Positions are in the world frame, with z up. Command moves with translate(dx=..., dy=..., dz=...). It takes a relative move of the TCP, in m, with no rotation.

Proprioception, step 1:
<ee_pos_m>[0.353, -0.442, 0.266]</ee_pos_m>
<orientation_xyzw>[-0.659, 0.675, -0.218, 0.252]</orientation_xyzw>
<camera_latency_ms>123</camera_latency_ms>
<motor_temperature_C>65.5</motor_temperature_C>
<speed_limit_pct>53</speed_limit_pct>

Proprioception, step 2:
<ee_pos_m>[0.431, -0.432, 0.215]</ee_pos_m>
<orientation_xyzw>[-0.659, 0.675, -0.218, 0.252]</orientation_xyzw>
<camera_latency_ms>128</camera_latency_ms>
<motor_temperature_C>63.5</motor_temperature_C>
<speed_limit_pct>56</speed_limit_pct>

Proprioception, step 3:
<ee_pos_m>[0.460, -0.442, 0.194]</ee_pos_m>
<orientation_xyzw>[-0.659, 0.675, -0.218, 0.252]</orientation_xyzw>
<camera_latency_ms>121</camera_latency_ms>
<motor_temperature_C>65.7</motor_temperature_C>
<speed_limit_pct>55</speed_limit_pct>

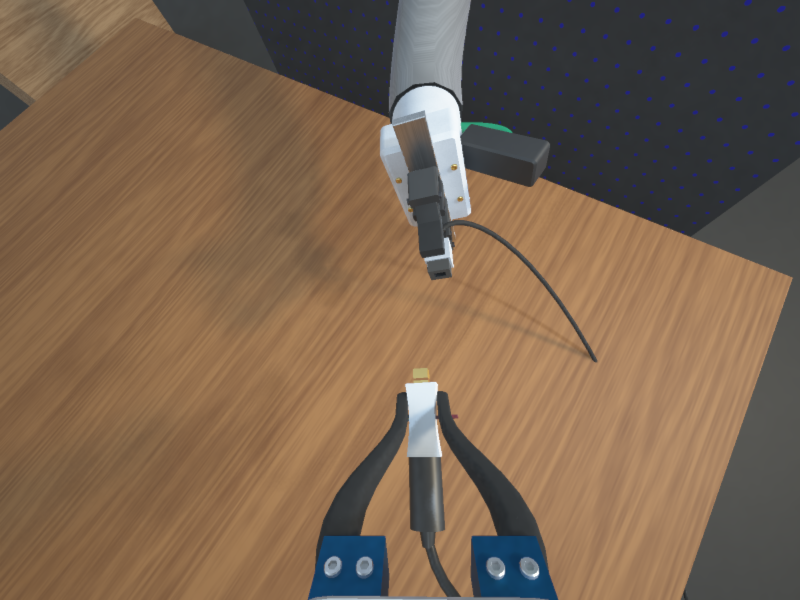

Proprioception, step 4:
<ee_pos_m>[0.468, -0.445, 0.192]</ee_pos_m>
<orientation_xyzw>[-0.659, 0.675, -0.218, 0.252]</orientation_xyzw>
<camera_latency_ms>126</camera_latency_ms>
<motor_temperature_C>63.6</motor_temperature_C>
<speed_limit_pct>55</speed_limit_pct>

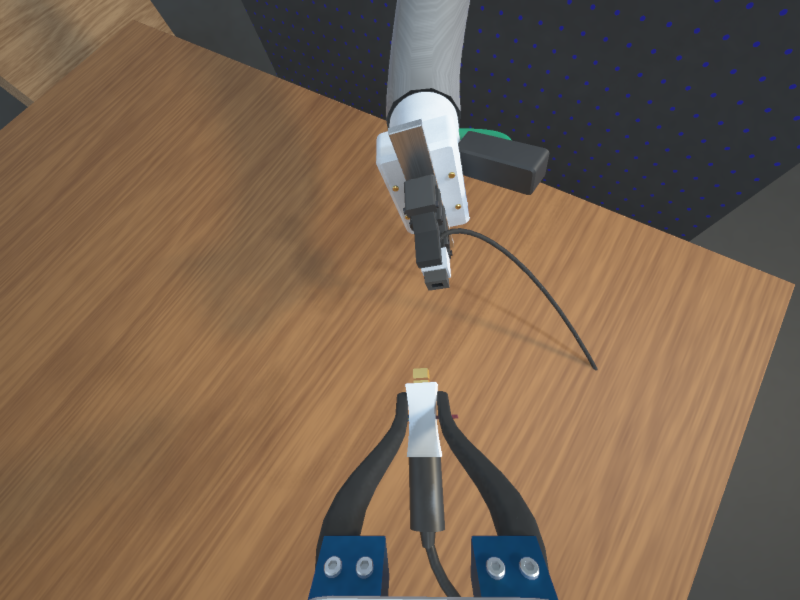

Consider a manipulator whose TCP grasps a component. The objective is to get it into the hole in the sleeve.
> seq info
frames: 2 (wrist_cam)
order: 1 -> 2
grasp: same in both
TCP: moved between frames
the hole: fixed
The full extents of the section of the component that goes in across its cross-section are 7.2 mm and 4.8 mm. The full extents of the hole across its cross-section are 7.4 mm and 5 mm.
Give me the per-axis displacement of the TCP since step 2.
[0.037, -0.013, -0.023]

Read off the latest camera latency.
126 ms

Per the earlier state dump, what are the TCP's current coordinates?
[0.468, -0.445, 0.192]
